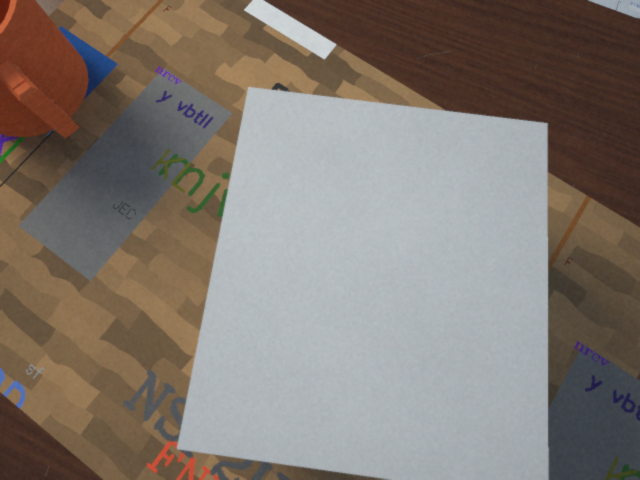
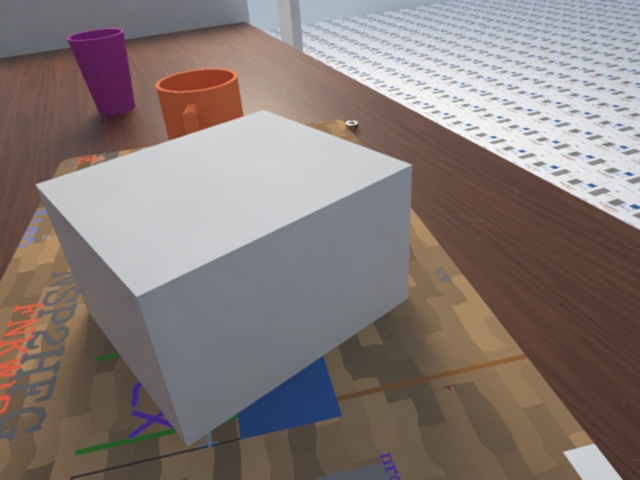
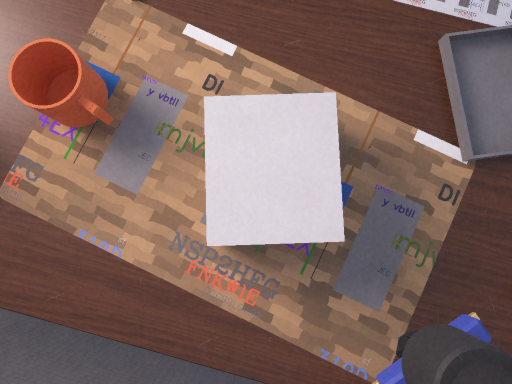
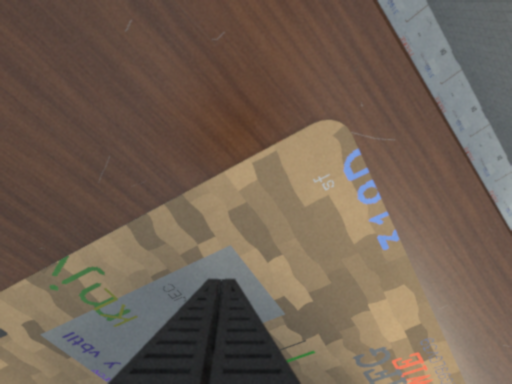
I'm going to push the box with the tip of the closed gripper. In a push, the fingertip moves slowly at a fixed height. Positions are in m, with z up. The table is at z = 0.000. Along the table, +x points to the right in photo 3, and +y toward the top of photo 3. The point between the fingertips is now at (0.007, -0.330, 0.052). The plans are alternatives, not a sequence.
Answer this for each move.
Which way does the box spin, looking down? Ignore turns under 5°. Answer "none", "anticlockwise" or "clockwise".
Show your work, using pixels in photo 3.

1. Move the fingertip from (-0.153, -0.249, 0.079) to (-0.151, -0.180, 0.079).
Center of mass: (270, 174)
Path: (267, 269) to (269, 207)
Looking along the push, its line passes 0.002 m left of the center of mass.
That leaves almost no lever to turn it.
Answer: none

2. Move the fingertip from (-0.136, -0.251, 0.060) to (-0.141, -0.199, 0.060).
Center of mass: (270, 174)
Path: (281, 269) to (277, 224)
Looking along the push, its line passes 0.001 m right of the center of mass.
That leaves almost no lever to turn it.
Answer: none

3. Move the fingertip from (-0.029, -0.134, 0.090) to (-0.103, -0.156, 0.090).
Center of mass: (270, 174)
Path: (379, 165) to (312, 185)
Looking along the push, its line passes 0.030 m left of the center of mass.
Pushing on the left turns it clockwise.
Answer: clockwise
